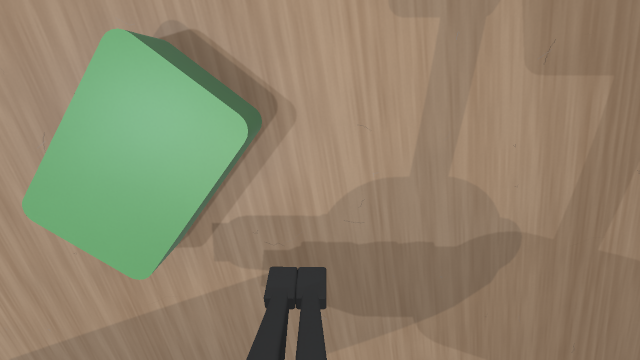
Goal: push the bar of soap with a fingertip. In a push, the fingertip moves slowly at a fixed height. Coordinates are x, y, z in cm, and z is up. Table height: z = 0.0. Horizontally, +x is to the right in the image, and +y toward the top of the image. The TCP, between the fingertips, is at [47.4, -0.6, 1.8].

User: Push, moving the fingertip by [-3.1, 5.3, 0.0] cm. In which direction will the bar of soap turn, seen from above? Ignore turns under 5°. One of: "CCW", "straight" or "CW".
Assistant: CCW

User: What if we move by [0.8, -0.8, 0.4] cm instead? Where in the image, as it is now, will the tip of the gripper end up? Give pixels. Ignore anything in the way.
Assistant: [317, 296]
